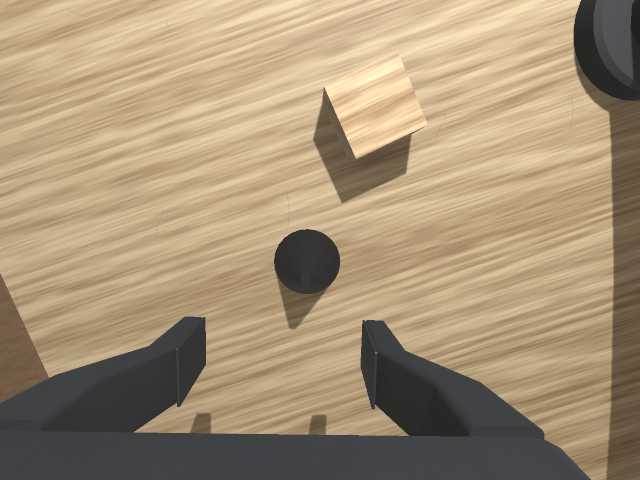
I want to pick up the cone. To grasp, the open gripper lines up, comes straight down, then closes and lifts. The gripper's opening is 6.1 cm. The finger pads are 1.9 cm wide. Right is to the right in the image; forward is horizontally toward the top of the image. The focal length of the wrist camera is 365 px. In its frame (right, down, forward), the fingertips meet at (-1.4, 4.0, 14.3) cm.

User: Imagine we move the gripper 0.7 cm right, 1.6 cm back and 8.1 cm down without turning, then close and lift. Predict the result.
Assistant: The fingers miss it, and close on air.

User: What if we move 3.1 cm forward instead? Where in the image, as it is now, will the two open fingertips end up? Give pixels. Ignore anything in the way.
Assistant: (202, 262) and (362, 265)

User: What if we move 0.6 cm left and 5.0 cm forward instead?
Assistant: (185, 213) and (348, 217)

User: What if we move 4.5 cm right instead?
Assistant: (321, 339) and (474, 342)

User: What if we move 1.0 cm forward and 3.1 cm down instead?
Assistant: (224, 294) and (353, 297)

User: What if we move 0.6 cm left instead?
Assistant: (190, 340) and (346, 343)

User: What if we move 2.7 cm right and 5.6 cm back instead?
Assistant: (276, 470) and (422, 472)

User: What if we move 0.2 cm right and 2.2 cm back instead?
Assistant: (212, 393) and (364, 395)
